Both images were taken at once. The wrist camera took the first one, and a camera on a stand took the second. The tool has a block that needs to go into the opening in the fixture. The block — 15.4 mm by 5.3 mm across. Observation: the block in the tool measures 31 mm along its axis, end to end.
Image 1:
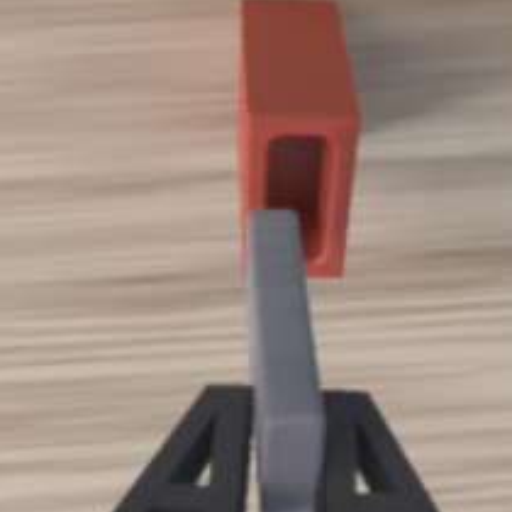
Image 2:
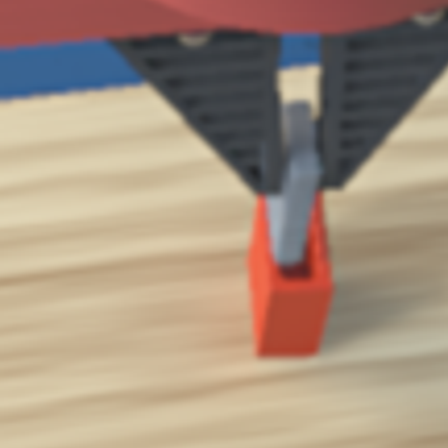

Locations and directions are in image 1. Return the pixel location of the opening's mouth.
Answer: (298, 204)

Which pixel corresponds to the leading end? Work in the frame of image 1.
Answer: (270, 266)

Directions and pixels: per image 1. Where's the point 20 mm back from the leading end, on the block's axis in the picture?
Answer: (282, 393)

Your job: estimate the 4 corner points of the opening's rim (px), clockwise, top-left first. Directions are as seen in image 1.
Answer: (270, 137), (336, 138), (323, 264), (264, 263)

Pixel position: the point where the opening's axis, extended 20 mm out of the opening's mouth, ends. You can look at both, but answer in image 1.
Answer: (311, 320)

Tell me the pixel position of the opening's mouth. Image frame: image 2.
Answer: (296, 238)

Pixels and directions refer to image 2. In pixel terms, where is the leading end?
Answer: (283, 228)

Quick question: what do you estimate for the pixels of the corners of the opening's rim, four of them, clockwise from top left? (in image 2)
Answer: (273, 199), (310, 198), (319, 278), (281, 279)

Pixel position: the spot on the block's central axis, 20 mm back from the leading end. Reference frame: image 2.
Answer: (294, 170)

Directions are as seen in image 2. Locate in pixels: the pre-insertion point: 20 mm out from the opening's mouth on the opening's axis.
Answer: (307, 185)

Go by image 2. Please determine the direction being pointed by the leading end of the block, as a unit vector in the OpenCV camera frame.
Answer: [-0.07, 0.51, 0.86]

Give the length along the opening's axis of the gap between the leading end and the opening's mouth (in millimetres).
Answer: 8.5 mm

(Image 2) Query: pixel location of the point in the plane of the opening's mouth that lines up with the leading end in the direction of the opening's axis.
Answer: (279, 250)

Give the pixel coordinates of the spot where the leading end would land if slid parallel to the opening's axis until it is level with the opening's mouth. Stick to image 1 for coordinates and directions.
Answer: (267, 220)

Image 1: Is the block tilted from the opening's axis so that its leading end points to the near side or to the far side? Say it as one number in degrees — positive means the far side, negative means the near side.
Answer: 2

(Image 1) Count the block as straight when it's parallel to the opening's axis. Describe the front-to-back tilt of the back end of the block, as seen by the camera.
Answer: Leaning toward the camera

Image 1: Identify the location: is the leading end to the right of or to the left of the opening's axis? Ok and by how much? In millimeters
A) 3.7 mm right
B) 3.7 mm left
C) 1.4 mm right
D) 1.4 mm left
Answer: B

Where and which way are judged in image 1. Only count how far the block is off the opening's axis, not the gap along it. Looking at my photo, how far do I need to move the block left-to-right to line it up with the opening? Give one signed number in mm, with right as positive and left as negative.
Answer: +3.7 mm

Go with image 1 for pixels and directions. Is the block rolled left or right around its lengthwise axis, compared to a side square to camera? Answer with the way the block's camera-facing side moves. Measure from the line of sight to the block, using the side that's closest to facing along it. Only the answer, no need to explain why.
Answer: right

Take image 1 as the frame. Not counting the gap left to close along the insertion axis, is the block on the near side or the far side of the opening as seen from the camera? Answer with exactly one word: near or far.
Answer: far

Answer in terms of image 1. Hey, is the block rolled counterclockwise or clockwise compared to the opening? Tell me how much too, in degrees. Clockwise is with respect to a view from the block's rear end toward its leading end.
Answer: counterclockwise, 1°

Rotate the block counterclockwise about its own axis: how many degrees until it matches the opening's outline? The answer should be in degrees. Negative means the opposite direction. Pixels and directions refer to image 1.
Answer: -1
